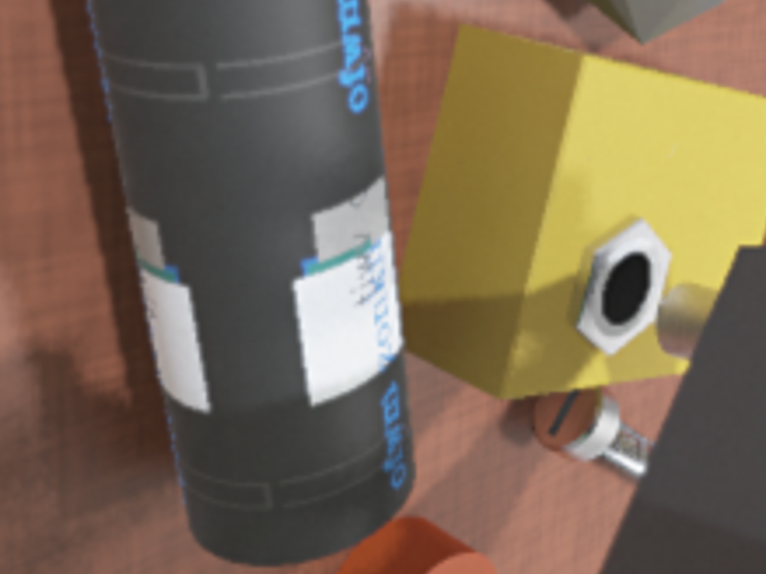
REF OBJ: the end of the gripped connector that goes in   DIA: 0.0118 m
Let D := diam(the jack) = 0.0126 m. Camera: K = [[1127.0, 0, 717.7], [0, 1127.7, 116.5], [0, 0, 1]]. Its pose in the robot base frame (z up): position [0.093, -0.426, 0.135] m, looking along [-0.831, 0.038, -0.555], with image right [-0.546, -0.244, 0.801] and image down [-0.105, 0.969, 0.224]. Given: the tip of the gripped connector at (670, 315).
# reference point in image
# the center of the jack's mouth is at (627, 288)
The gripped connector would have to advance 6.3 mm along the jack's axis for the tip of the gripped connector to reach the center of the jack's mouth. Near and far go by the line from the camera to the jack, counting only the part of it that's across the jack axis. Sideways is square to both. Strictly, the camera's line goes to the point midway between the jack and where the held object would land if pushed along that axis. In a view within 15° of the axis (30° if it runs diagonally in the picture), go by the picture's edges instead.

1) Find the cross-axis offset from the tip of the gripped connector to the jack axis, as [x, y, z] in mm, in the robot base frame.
[4.5, -2.7, 0.0]

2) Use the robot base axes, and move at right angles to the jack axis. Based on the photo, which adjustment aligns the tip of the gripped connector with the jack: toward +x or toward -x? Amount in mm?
+x, 4.5 mm

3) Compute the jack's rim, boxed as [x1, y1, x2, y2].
[600, 250, 652, 326]

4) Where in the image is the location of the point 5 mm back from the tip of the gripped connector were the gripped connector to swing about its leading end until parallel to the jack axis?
(695, 326)

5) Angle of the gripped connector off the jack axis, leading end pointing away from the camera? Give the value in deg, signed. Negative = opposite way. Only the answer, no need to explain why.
2.1

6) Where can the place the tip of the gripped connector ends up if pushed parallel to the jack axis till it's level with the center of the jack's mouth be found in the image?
(640, 303)

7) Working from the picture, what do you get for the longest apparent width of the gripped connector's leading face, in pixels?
52 px

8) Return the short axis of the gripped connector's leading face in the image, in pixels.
29 px

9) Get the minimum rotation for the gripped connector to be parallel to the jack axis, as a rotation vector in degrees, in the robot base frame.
[-6, -1, 0]

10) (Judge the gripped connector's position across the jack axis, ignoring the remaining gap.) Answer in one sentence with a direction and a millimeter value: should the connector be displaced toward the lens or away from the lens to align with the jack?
It should be displaced 5.1 mm toward the lens.

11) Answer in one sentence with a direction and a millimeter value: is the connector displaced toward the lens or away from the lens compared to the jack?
It is displaced 5.1 mm away from the lens.

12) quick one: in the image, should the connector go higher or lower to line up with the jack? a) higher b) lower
a

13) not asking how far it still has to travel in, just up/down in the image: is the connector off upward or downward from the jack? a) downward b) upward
a

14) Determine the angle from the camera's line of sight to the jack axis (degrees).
54.8°

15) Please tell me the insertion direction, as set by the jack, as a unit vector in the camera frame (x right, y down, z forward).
[-0.80, -0.22, 0.55]

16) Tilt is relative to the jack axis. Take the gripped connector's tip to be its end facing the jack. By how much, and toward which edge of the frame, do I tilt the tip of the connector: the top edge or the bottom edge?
5.5° toward the top edge

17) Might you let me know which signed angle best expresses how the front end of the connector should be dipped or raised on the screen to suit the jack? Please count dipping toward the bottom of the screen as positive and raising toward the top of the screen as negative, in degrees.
-5.5°

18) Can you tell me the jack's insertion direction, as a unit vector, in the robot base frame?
[0.00, 0.00, -1.00]

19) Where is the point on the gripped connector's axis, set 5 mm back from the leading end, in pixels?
(696, 322)

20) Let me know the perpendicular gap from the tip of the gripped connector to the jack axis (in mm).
5.3 mm
